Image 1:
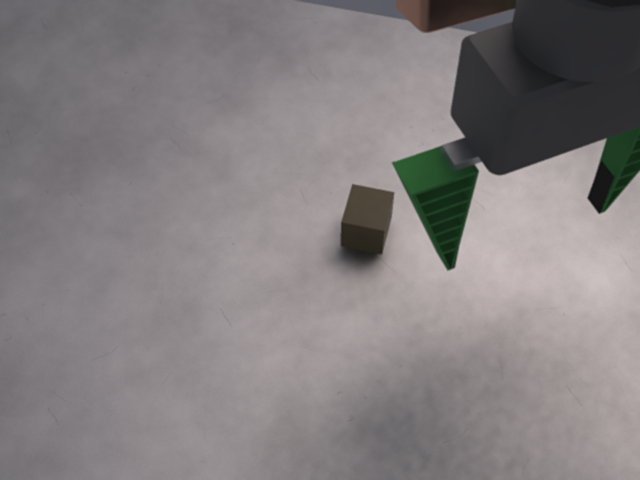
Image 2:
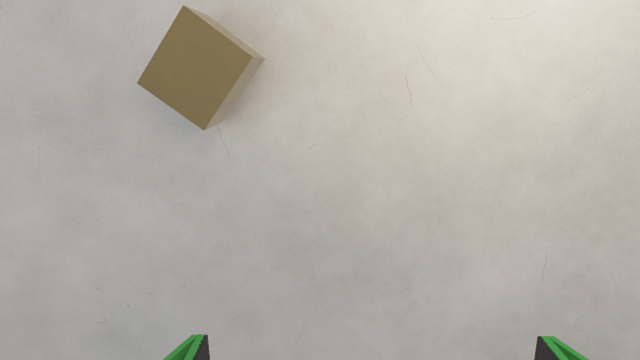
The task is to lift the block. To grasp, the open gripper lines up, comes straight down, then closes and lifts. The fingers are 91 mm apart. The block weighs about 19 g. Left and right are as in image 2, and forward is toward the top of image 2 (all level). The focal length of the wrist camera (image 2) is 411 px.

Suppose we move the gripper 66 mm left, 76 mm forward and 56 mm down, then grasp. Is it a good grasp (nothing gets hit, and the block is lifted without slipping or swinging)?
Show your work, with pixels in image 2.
Open fingertips: [63, 73] and [307, 69]
Their height above the table: 11 mm
Way in: clear.
The fingers overlap it by 14 mm from their tips.
Width at the pads: 39 mm
Once gripped, the pads press on it head-on.
Weight: about 19 g
Center of mass: [205, 70], 0 mm horizontally from the middle of where it's gripped
The pads can hold that.
Answer: Yes.

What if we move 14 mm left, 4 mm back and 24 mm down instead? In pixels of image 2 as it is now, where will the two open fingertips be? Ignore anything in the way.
[189, 316] and [456, 316]

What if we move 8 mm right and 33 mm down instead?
[258, 291] and [513, 292]
